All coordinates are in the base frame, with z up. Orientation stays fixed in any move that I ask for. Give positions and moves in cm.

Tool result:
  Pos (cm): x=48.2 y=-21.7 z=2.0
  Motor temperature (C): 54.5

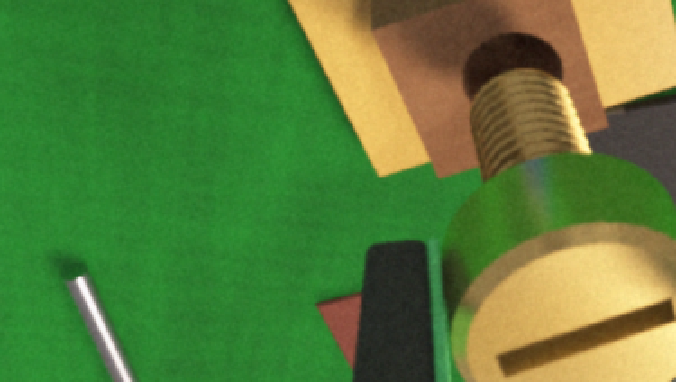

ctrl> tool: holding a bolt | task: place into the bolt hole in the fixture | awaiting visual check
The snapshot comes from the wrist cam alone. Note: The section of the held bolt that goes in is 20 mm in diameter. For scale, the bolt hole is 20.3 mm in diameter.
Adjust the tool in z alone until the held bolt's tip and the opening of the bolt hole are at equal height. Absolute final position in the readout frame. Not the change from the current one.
x=48.2 y=-21.7 z=0.8

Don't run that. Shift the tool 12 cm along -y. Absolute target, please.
x=48.2 y=-33.7 z=2.0

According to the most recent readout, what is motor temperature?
54.5 C
